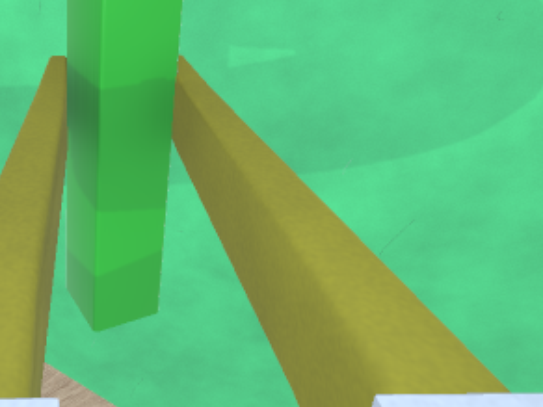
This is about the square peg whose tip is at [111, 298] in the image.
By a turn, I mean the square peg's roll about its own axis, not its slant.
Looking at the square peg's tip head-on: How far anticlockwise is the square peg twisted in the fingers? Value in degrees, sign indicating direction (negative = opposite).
-23

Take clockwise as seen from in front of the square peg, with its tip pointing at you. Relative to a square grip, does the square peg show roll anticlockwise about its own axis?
No

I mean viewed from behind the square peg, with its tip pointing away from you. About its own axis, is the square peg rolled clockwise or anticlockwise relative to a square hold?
Anticlockwise

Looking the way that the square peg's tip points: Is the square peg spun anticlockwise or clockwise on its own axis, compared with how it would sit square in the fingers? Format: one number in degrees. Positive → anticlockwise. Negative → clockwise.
+23
